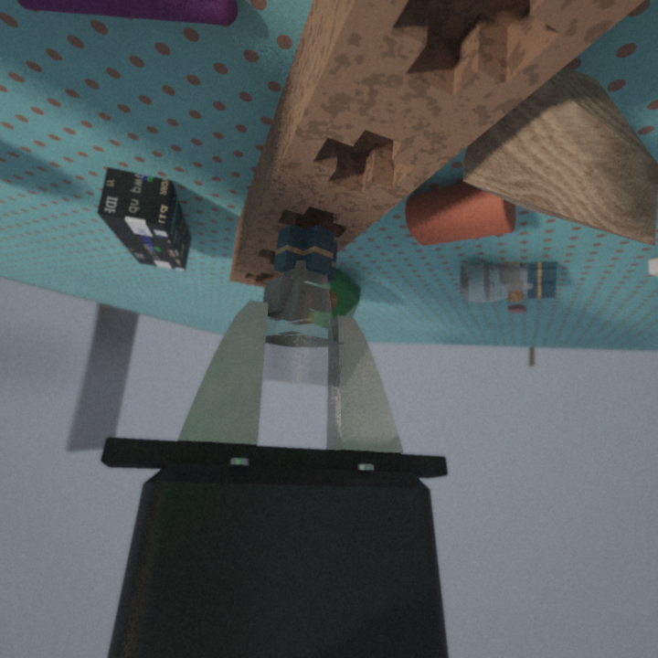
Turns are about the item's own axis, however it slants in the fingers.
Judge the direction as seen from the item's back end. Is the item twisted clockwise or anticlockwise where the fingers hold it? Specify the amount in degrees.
18° clockwise
